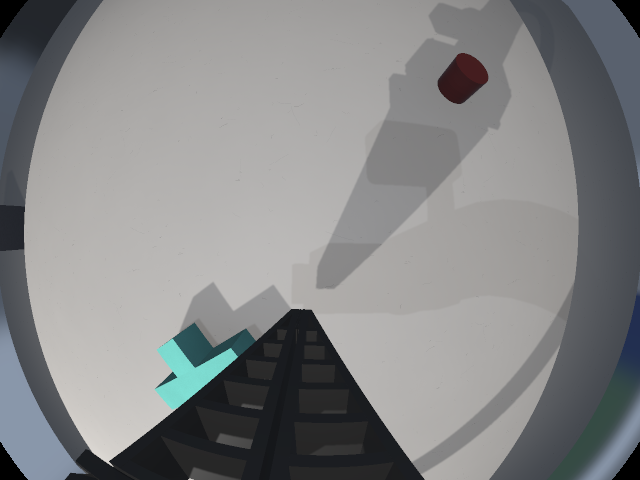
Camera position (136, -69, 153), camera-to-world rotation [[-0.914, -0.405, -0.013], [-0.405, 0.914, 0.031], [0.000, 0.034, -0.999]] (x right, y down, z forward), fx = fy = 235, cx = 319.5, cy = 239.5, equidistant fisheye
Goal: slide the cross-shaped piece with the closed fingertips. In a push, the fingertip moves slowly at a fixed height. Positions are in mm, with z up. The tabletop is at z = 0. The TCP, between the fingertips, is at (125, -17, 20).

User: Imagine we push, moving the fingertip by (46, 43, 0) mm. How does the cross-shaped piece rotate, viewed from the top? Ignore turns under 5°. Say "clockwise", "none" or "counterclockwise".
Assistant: counterclockwise
